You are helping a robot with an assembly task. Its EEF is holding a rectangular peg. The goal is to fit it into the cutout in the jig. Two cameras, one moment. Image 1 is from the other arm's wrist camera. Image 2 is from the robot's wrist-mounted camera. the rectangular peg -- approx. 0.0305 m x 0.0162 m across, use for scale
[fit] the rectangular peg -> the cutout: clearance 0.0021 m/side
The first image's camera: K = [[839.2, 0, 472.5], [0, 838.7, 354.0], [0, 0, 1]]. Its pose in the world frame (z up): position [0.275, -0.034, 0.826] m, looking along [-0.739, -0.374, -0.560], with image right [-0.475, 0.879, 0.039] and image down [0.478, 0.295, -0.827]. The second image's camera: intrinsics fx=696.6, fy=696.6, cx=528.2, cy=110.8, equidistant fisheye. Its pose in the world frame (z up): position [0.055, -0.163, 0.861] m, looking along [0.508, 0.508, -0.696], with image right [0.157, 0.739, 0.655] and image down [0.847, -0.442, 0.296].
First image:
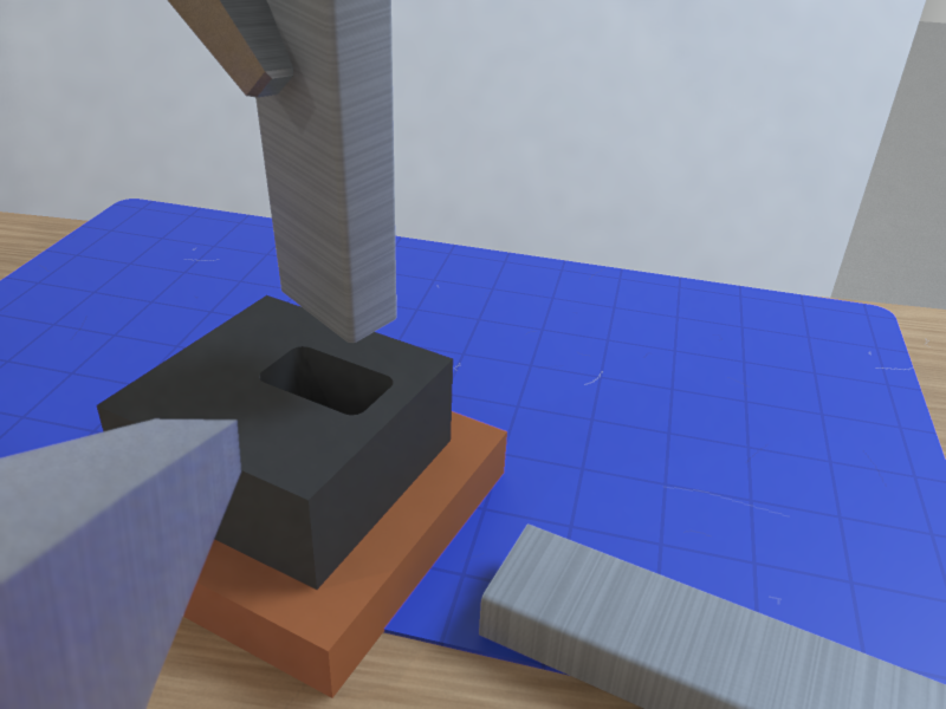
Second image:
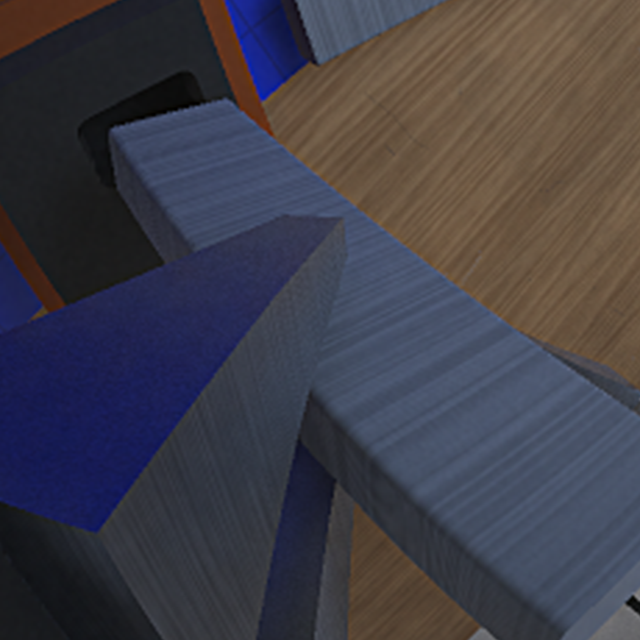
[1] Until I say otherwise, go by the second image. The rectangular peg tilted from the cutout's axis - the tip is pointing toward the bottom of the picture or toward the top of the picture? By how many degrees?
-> 6 degrees up

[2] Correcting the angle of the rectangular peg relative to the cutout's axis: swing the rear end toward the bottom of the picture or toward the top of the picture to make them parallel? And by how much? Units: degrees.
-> 6 degrees up

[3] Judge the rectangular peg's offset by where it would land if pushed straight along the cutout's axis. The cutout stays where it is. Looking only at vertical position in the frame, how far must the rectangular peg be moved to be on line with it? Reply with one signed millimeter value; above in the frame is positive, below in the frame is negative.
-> -3.9 mm

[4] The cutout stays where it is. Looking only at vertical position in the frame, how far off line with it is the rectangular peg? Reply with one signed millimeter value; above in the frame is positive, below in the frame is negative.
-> +3.9 mm

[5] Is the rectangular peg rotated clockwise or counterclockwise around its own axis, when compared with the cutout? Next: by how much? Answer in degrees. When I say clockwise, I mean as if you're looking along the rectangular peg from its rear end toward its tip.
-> 16 degrees clockwise

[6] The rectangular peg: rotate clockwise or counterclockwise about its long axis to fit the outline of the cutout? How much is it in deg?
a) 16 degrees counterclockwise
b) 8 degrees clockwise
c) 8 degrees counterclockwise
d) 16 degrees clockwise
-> a
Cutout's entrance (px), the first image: [326, 378]
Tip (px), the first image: [338, 302]
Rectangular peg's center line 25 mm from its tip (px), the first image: [332, 223]
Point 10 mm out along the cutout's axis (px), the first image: [324, 349]
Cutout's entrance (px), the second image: [147, 129]
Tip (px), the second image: [174, 145]
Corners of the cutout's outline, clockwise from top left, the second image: [72, 126], [191, 65], [219, 132], [107, 193]
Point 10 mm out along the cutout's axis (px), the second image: [155, 143]
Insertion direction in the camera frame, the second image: [-0.65, -0.30, 0.70]
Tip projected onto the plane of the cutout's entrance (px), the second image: [153, 113]
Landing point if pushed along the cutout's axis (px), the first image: [342, 376]

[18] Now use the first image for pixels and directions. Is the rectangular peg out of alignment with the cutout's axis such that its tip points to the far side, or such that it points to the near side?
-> Far side

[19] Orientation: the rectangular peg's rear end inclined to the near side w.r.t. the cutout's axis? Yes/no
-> Yes
